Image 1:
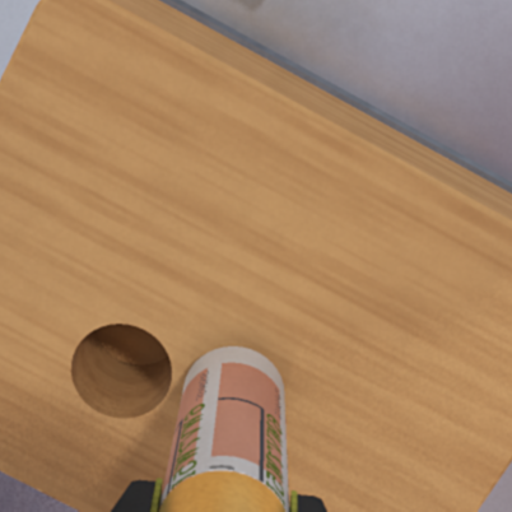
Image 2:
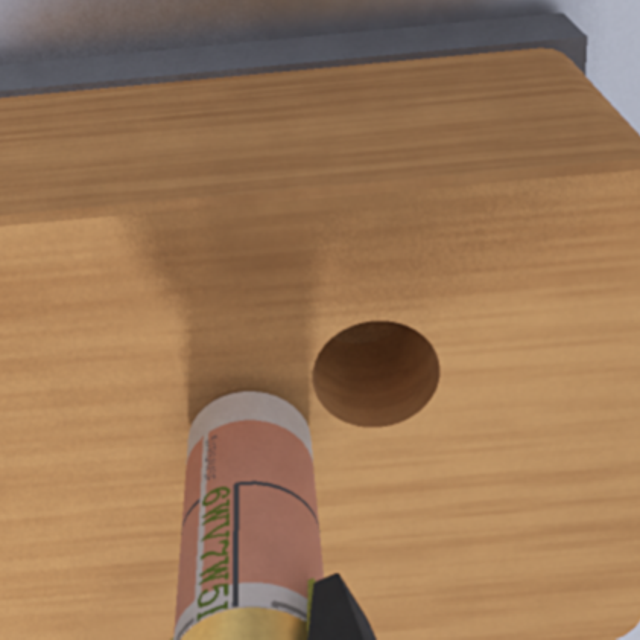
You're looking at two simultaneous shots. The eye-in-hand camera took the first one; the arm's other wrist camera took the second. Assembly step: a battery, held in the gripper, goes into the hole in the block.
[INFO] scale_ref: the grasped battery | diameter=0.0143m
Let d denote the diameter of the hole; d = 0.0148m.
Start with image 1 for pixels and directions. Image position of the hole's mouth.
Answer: (121, 371)
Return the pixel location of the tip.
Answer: (234, 392)
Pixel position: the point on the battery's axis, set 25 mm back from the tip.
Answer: (226, 491)
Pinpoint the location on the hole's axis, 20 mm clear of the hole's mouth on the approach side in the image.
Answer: (95, 442)
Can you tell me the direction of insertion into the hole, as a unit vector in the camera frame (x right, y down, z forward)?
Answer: [0.05, -0.21, 0.98]
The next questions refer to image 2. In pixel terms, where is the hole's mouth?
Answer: (376, 375)
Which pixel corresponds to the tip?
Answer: (249, 440)
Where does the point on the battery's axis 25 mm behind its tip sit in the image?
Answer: (251, 603)
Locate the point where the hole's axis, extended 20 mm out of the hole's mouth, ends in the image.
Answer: (399, 490)
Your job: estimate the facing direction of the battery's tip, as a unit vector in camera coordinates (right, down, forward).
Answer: [-0.01, -0.44, 0.90]
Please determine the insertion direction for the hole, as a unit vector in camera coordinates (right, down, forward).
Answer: [-0.01, -0.44, 0.90]
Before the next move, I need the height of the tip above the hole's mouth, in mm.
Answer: 2.1 mm
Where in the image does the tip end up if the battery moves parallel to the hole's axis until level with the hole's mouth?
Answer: (249, 429)
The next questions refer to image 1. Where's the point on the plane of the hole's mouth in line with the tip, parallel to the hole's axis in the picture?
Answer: (234, 385)
